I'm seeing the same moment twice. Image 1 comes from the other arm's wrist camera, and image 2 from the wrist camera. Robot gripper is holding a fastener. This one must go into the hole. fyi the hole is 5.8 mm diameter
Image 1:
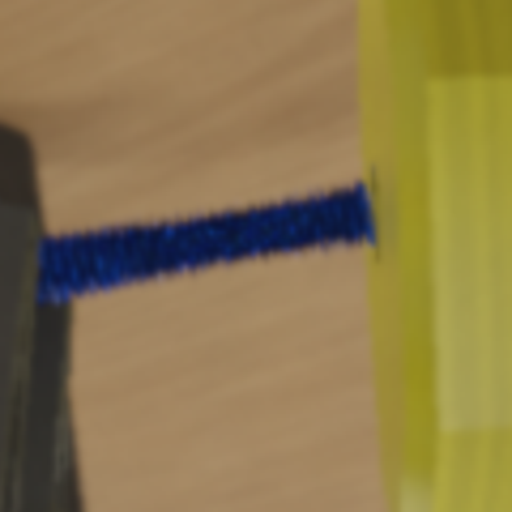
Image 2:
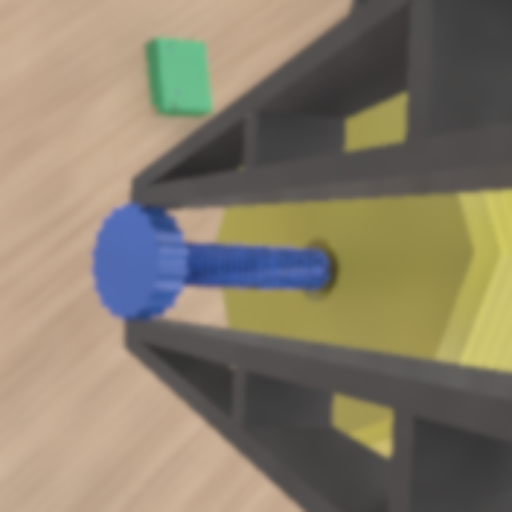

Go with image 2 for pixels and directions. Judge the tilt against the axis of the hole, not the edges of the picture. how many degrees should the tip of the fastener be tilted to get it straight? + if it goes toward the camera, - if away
+8°
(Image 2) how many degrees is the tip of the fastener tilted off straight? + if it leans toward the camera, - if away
-8°
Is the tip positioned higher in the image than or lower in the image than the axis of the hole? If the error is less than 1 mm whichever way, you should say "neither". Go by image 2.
neither
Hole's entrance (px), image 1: [375, 212]
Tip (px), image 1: [369, 212]
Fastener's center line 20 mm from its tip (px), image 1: [73, 264]
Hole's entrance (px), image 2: [317, 270]
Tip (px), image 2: [314, 270]
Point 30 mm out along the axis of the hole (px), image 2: [93, 259]
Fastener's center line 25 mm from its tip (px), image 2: [148, 262]
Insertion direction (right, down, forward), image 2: [0.89, 0.04, 0.45]
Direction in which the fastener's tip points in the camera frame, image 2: [0.82, 0.04, 0.57]
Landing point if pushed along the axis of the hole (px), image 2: [317, 270]
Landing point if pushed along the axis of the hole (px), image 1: [375, 212]
